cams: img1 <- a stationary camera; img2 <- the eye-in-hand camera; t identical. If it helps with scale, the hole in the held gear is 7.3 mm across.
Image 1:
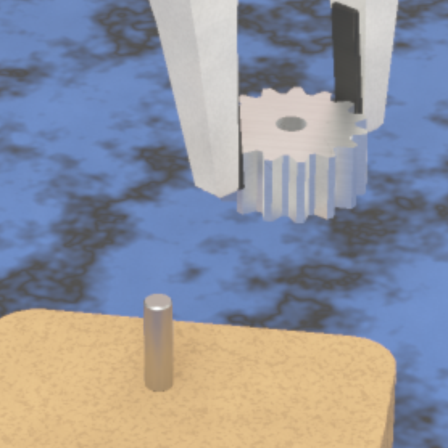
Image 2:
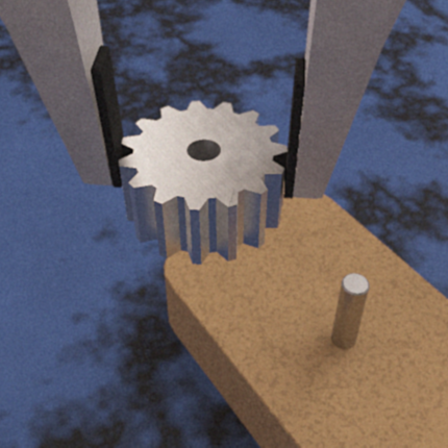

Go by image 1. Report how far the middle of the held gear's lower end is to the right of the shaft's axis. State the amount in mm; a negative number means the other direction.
30.4
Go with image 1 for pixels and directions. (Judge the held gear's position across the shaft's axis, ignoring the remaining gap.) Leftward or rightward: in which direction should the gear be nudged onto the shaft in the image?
Leftward
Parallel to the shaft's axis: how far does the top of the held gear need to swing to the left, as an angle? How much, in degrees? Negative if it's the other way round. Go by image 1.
0
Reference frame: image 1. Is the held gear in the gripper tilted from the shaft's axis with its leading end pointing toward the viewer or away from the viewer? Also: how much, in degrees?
0°
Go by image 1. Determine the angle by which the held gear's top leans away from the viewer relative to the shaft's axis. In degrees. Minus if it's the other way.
0
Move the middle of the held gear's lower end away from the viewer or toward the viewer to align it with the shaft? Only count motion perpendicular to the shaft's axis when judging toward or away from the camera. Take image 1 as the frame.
Toward
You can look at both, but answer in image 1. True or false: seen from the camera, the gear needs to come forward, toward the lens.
True
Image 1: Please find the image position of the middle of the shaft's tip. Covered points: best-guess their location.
x=157, y=300
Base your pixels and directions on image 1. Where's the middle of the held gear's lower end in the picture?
x=290, y=184
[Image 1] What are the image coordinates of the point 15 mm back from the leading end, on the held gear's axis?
x=291, y=127
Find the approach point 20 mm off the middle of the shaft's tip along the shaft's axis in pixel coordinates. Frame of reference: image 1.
x=156, y=226
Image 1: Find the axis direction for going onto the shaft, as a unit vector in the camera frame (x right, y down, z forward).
[-0.03, 0.83, 0.55]
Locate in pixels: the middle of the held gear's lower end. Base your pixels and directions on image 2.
x=205, y=204
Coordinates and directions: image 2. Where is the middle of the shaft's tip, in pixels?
x=355, y=283
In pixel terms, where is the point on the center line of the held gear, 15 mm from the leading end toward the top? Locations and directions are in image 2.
x=203, y=153
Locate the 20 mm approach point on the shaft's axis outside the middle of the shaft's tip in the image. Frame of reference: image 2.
x=368, y=225
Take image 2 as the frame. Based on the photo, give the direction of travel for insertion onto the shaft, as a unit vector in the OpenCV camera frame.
[-0.04, 0.75, 0.66]
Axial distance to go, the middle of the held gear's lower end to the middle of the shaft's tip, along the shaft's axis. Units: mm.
19.0 mm
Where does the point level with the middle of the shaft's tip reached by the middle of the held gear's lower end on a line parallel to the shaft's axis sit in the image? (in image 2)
x=206, y=259
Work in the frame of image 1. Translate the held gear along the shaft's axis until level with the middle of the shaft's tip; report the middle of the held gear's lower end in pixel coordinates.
x=289, y=253
